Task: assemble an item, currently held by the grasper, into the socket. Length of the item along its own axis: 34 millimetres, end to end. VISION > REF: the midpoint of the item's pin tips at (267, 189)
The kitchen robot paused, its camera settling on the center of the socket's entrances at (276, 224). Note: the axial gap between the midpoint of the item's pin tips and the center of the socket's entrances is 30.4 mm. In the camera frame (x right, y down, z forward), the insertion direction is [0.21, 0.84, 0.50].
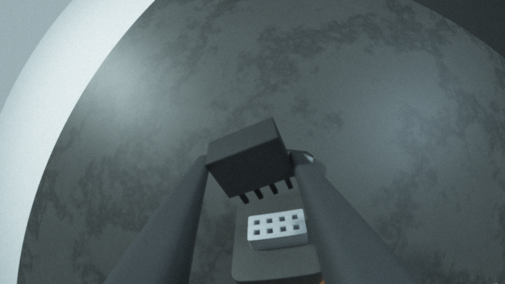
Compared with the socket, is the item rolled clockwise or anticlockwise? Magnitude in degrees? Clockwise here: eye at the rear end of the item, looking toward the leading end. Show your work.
Across its leading end, its midline runs from (244, 197) to (291, 180)
Matched to the socket, that would run from (244, 195) to (291, 181)
So it's rolled about 3° anticlockwise
Answer: 3° anticlockwise
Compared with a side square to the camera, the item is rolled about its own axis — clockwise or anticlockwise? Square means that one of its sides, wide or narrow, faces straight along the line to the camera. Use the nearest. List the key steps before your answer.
Across its leading end, its midline runs from (244, 197) to (291, 180)
Square to the camera, that would run from (245, 201) to (289, 176)
So it's rolled about 15° clockwise
Answer: Clockwise
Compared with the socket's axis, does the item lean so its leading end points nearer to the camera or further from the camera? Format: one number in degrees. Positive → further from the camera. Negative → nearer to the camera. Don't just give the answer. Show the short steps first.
Leading end at (267, 189)
30 mm back along its center line: (243, 146)
If it were straight, that would be at (255, 140)
The difference has a component of 1.7 px nearer to the camera
At about 1.14 px/mm, that's 1.7 / 1.14 = 1.5 mm
Its rear end leans asin(1.5 / 30) = 3° that way, so its leading end points further from the camera
Answer: 3
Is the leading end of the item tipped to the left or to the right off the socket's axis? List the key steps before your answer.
Leading end at (267, 189)
30 mm back along its center line: (243, 146)
If it were straight, that would be at (255, 140)
The difference has a component of 13.3 px to the left
At about 2.25 px/mm, that's 13.3 / 2.25 = 5.9 mm
Its rear end leans asin(5.9 / 30) = 11° that way, so its leading end points to the right
Answer: Right
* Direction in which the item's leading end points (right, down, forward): [0.39, 0.75, 0.53]
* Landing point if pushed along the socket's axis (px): (276, 224)
